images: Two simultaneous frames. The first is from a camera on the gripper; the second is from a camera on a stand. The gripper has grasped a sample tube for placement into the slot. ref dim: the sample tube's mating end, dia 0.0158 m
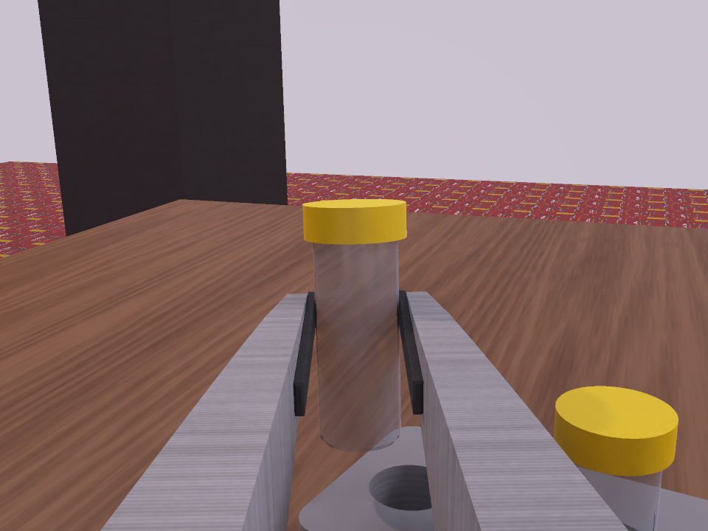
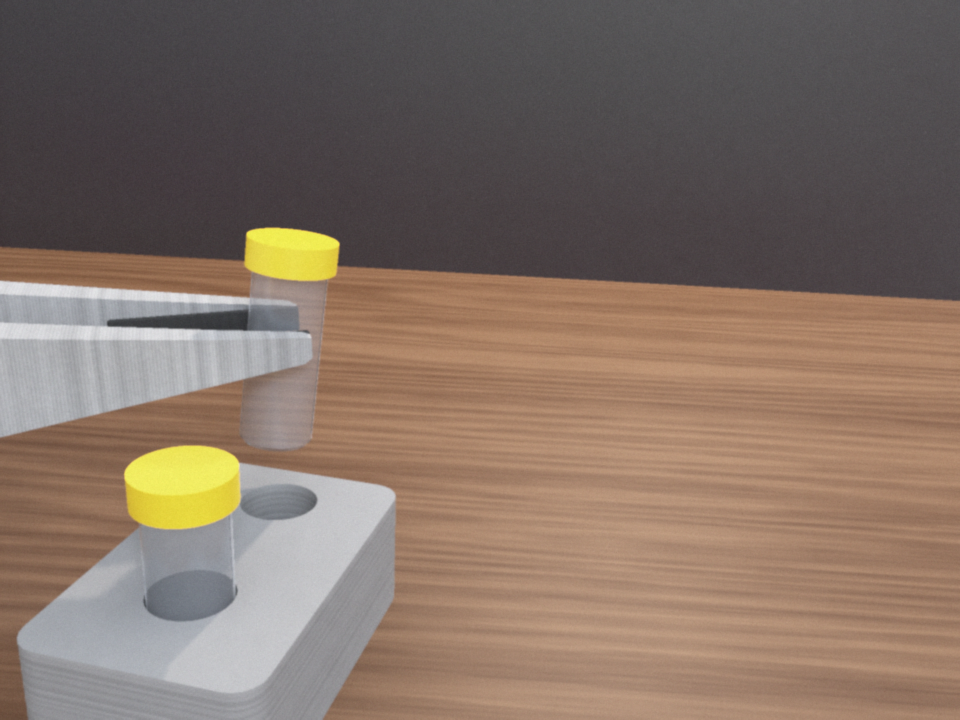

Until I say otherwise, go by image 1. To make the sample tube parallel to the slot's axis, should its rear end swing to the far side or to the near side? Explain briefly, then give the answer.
Bottom at x=360, y=437
30 mm back along its center line: x=356, y=284
If it were straight, that would be at x=357, y=288
The difference has a component of 5.3 px to the far side
At about 1.61 px/mm, that's 5.3 / 1.61 = 3.3 mm
Its rear end leans asin(3.3 / 30) = 6° that way, so its bottom points to the near side
So: near side

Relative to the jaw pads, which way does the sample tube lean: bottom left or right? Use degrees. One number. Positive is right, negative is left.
0
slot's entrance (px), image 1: x=410, y=486
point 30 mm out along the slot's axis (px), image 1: x=411, y=343
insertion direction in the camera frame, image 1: [0.02, 0.96, 0.27]
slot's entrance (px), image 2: x=279, y=501
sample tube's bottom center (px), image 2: x=275, y=438
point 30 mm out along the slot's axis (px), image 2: x=275, y=372
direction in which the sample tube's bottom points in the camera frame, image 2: [-0.15, 0.94, 0.30]
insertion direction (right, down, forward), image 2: [-0.04, 0.94, 0.34]
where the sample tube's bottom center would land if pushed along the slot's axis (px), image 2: x=276, y=480
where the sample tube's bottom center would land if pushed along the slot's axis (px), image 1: x=361, y=485

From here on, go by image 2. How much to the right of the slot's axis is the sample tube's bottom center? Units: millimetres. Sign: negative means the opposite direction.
-0.4

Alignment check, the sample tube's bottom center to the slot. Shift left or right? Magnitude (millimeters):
right, 0.4 mm
